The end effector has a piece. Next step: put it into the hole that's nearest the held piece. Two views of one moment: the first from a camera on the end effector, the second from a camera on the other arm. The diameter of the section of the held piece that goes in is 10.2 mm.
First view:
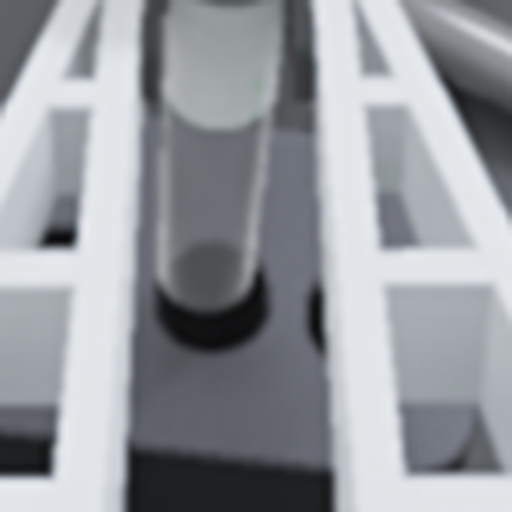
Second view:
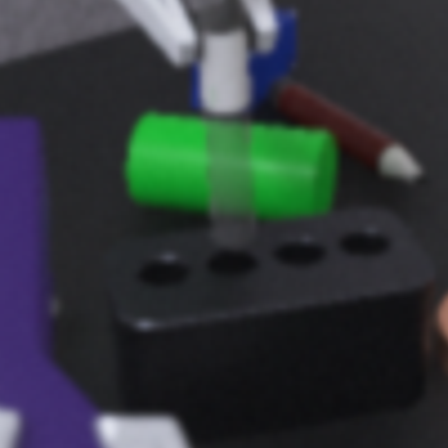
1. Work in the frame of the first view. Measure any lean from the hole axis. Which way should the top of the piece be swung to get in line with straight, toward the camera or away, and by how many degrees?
Toward the camera, 4°
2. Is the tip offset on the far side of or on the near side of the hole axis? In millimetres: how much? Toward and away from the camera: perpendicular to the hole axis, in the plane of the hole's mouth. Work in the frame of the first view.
0.0 mm
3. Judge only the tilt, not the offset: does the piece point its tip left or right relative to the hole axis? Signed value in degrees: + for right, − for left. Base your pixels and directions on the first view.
-3
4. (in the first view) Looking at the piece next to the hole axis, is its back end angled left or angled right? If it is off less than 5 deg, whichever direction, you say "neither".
neither
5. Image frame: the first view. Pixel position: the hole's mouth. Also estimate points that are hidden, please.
(212, 296)
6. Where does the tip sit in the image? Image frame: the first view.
(204, 271)
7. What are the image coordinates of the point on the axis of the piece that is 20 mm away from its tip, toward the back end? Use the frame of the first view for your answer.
(212, 177)
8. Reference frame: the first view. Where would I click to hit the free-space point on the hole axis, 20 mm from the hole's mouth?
(210, 219)
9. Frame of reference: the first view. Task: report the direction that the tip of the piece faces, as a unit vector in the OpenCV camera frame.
[-0.05, 0.61, 0.79]
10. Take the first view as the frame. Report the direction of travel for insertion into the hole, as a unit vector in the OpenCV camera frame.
[0.00, 0.55, 0.84]
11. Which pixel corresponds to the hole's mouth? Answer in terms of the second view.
(232, 261)
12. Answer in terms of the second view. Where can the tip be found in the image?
(234, 237)
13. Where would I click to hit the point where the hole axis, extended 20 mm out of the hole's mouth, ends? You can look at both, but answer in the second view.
(229, 189)
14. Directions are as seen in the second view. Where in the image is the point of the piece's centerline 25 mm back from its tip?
(228, 148)
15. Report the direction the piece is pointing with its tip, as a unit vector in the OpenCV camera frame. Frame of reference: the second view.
[0.10, 0.85, 0.52]
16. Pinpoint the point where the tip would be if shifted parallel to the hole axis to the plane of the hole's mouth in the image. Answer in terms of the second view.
(235, 260)
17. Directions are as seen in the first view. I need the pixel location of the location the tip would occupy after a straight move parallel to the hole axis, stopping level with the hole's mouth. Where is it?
(205, 296)
